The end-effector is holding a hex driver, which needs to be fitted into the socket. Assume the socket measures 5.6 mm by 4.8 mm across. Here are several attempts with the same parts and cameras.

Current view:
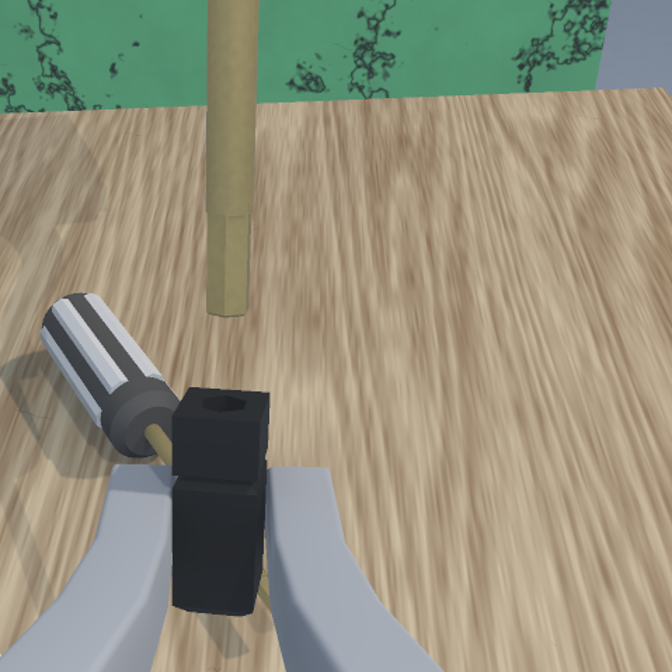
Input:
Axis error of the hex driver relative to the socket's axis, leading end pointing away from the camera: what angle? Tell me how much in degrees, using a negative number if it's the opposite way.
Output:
1
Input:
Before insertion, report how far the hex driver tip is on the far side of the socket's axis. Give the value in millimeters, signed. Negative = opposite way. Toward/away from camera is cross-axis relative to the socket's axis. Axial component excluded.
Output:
-0.2

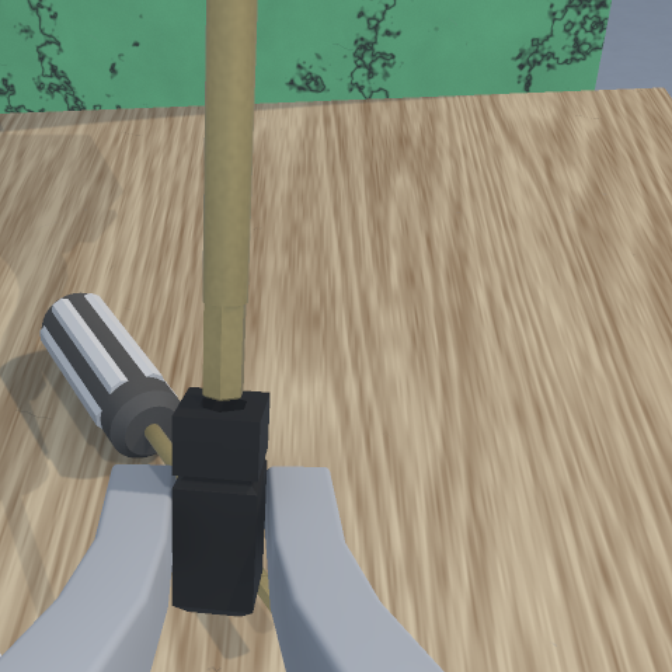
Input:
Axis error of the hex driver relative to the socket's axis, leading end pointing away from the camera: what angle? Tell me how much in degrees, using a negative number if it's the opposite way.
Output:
0
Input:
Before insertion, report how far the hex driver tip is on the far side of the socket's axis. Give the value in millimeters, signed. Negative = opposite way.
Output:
0.0

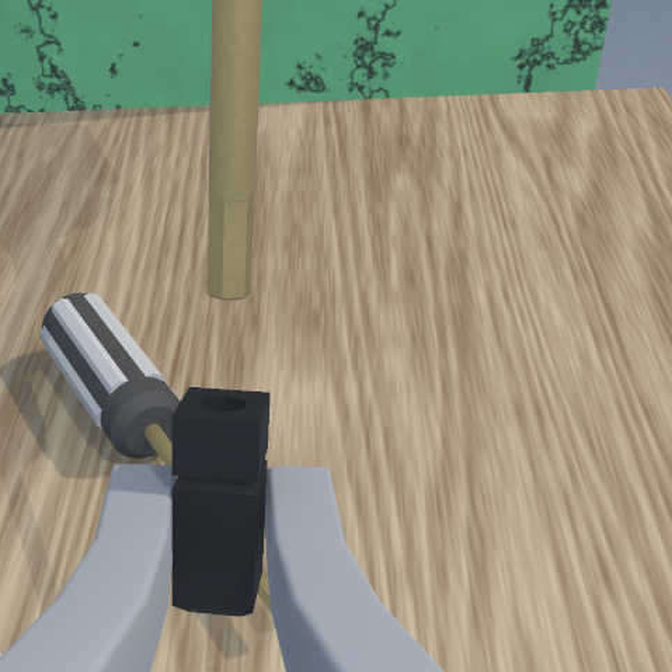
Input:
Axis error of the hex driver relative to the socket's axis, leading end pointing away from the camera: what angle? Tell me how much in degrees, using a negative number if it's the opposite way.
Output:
-1
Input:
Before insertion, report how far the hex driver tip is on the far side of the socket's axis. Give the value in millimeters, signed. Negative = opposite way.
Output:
2.1

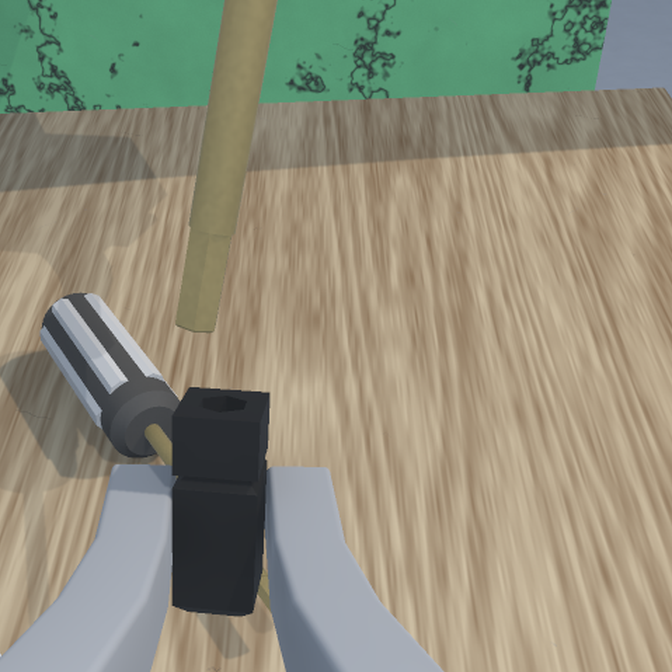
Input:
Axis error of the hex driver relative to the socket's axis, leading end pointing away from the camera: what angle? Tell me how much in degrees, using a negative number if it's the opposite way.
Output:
2
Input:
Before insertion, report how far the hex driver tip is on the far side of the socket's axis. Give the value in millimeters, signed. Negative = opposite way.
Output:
-0.4

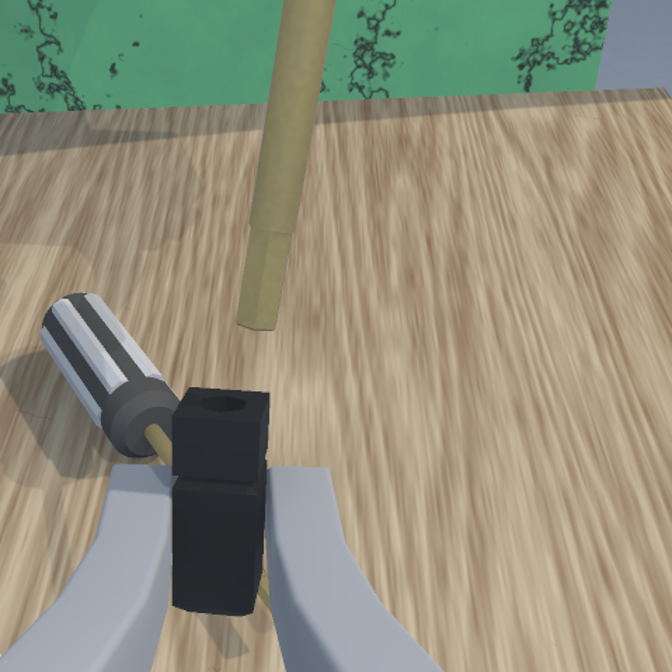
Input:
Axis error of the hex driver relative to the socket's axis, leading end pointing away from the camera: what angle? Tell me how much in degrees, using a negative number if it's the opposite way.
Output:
1
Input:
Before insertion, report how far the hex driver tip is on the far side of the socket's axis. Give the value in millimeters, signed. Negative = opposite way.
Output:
-0.2

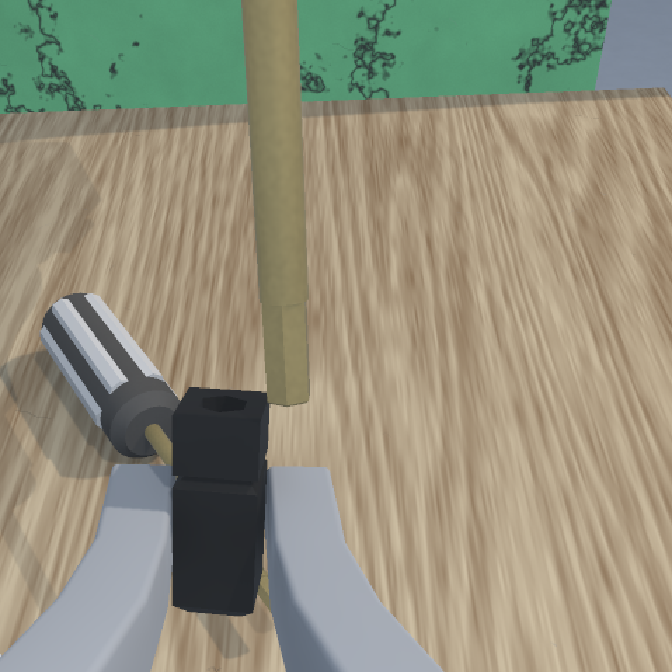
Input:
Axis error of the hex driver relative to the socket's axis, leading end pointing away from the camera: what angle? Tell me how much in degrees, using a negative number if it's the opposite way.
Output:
1
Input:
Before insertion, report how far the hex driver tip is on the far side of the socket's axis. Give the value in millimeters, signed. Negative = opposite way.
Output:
-7.0

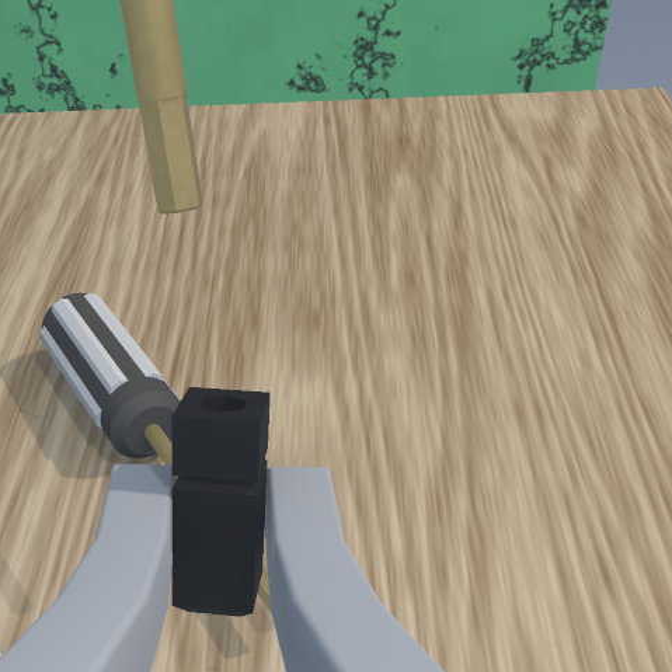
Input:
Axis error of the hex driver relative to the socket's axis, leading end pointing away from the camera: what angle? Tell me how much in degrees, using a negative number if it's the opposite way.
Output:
-1
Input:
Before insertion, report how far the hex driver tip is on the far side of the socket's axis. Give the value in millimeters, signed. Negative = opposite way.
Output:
-1.9
